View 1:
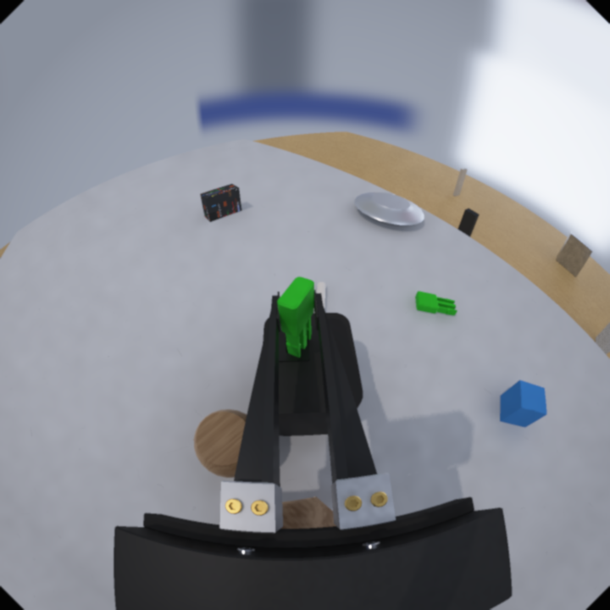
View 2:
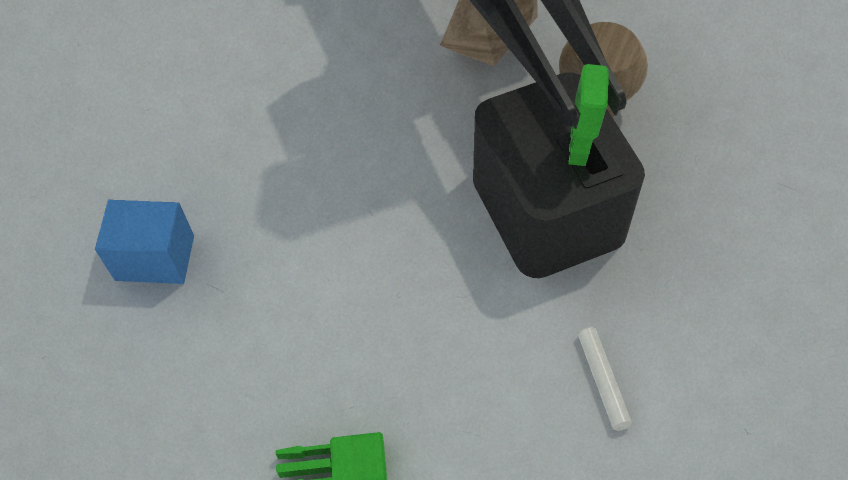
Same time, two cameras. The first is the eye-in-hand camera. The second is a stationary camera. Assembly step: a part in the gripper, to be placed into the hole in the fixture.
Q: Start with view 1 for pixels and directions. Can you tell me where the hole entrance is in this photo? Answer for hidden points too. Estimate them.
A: [293, 340]
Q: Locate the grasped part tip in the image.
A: [299, 345]
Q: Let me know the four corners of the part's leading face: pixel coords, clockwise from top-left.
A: [300, 333], [311, 337], [299, 357], [288, 353]
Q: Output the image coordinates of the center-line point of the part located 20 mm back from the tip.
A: [298, 324]
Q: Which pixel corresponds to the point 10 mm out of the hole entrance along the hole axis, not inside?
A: [293, 330]
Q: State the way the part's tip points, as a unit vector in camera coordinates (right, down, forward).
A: [0.02, 0.69, 0.72]
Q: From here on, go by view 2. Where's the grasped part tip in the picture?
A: [577, 150]
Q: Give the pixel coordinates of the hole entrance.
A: [589, 155]
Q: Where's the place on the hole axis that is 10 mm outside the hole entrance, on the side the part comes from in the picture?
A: [592, 141]
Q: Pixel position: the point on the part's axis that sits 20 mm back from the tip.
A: [584, 123]
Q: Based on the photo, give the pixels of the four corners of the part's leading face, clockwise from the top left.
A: [569, 134], [587, 136], [585, 166], [568, 164]
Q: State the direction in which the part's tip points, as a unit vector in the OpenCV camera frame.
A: [-0.02, 0.50, 0.87]
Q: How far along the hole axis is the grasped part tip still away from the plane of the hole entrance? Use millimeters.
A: 0.6 mm
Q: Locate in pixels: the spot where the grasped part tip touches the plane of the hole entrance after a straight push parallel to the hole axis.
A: [577, 150]
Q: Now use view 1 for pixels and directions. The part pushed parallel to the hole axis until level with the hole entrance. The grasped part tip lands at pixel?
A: [299, 345]
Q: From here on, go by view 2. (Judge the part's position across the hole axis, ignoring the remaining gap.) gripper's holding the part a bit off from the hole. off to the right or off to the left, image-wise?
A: to the left
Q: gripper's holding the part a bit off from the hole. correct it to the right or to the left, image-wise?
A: to the right
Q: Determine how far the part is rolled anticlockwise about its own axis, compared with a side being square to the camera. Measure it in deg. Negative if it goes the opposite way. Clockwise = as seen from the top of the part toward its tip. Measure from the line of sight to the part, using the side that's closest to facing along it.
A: +10
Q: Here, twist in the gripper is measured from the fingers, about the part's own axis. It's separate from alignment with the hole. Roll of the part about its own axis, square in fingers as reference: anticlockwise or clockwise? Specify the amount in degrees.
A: clockwise, 29 deg
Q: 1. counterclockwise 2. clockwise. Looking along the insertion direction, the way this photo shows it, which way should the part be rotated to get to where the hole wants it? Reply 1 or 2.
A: 1
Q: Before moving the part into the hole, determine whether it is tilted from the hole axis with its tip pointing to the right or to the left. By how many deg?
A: left, 3 deg
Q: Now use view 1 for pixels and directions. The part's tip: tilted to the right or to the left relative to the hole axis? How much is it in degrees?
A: right, 2 deg
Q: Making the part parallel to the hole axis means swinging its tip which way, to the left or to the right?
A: left
